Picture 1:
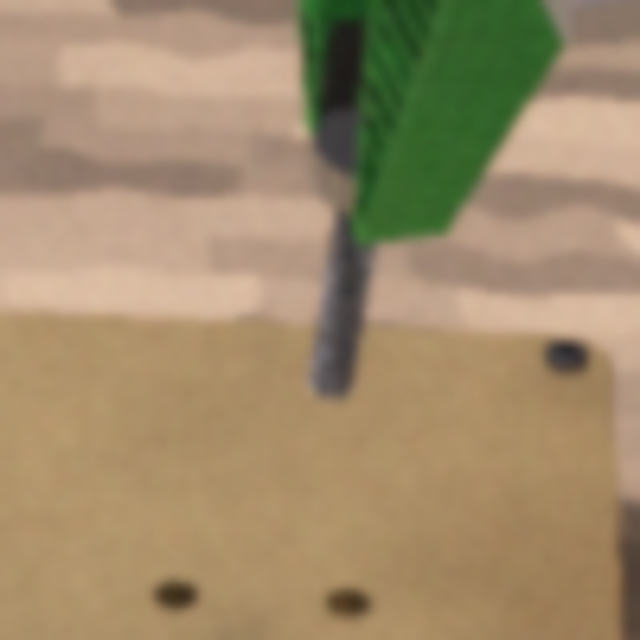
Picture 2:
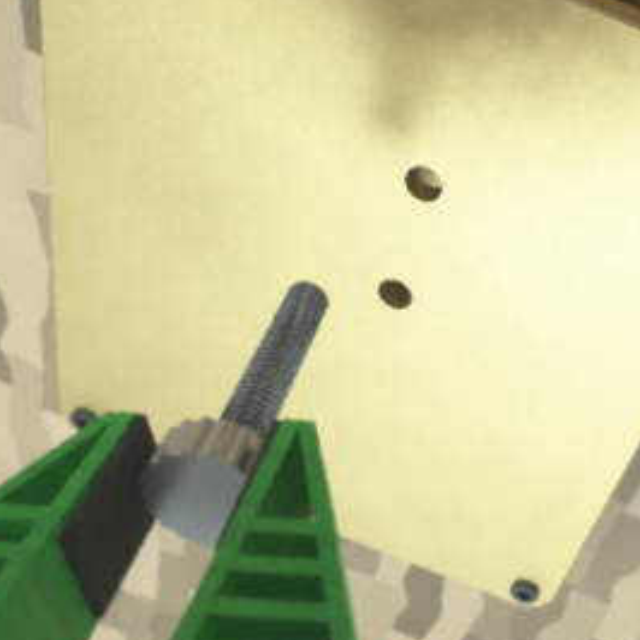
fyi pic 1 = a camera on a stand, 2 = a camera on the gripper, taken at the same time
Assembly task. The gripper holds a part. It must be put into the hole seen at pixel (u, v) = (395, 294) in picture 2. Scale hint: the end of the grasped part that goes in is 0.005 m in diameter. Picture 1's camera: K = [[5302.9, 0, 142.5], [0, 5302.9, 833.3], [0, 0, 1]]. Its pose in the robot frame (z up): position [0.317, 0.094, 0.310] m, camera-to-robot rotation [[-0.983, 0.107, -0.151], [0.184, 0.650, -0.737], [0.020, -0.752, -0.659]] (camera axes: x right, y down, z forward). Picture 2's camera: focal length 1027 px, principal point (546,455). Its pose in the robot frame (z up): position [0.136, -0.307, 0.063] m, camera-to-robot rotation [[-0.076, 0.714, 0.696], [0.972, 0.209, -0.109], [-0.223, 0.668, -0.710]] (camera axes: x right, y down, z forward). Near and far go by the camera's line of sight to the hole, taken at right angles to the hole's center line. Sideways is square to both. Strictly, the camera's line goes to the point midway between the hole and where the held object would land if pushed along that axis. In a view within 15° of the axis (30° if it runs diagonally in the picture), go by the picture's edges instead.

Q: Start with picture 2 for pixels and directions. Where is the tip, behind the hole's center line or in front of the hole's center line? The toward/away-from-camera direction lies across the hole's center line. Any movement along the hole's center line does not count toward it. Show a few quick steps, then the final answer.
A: Picture 2: tip at (308,298), hole at (395,294)
Picture 1: tip at (330,386), hole at (176,595)
Let g be the gap along the axis, d the offset away from picture 2's camera, and s the offset to the right in picture 2
s ≈ -8.7 mm
In picture 2 it looks 5.5 mm out along the axis: 0.64 g + 0.76 d + 0.03 s = 5.5
In picture 1 it looks 15.8 mm across the axis (right is positive): -0.96 d - 0.28 s = 15.8
Solving: g = 25.5 mm, d = -13.9 mm
Final answer: in front

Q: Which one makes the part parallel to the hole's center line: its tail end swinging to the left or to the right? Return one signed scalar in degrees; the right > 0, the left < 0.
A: -5

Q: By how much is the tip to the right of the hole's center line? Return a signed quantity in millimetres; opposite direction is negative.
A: -8.7

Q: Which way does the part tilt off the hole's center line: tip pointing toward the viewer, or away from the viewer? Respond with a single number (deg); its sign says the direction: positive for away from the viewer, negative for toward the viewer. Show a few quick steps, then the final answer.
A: Tip at (308,298)
30 mm back along its center line: (221,473)
If it were straight, that would be at (183,477)
The difference has a component of 19.9 px toward the viewer
At about 6.47 px/mm, that's 19.9 / 6.47 = 3.1 mm
Its tail end leans asin(3.1 / 30) = 6° that way, so its tip points away from the viewer
Final answer: +6

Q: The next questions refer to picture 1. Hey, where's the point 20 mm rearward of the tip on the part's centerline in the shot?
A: (352,245)

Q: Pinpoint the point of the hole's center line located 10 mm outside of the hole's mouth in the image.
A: (178,522)

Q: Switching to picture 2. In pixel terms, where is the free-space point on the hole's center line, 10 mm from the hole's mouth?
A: (370,335)

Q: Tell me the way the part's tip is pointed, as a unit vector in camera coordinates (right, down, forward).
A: [0.09, -0.65, 0.75]

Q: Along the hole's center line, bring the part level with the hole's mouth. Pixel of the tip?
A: (383,190)

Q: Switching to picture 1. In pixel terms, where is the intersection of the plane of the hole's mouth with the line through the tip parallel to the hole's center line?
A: (320,573)
